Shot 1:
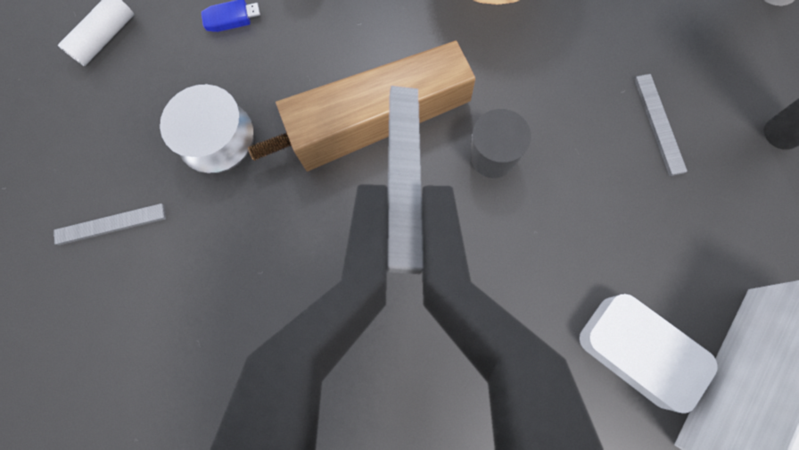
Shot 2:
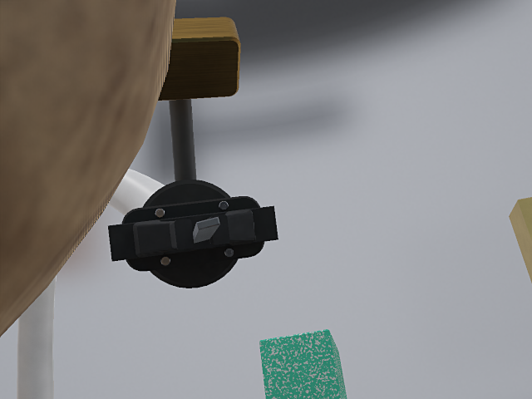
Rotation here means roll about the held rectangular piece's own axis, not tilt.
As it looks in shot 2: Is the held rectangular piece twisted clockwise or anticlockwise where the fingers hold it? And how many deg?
7.7° anticlockwise
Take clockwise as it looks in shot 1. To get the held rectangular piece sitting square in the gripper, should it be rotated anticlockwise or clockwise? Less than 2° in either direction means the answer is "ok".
Anticlockwise
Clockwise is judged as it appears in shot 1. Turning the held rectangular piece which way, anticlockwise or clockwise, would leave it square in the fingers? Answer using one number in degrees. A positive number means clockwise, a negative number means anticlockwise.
-7.7
